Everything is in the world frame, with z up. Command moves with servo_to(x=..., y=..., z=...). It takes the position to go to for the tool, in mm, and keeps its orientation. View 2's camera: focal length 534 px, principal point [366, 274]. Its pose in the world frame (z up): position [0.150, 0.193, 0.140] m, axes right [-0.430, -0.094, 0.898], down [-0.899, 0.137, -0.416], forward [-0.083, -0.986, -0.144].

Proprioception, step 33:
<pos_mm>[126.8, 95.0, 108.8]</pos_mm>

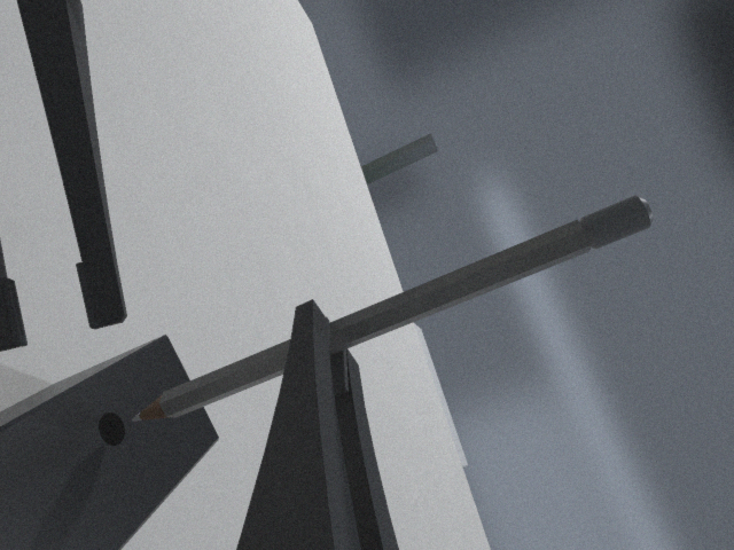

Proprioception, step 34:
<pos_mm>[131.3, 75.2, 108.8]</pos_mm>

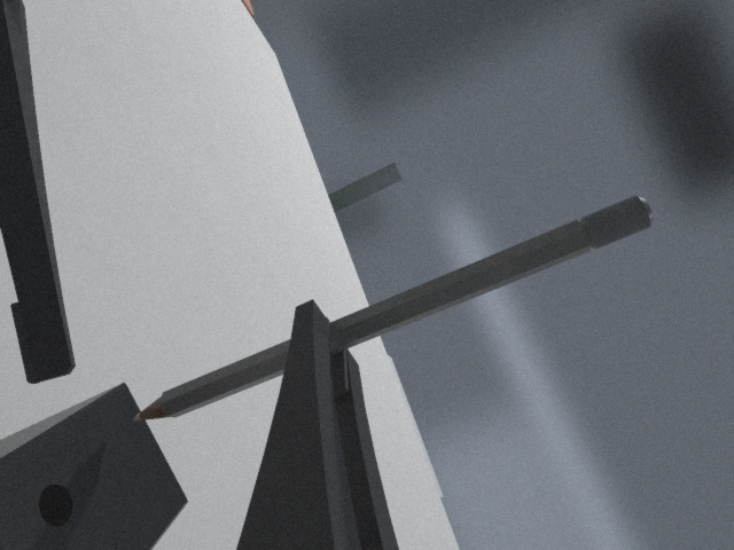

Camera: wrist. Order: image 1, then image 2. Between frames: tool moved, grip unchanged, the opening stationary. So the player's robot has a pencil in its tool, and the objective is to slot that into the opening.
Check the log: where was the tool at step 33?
[126.8, 95.0, 108.8]
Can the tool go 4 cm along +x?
servo_to(x=171.3, y=75.2, z=108.8)
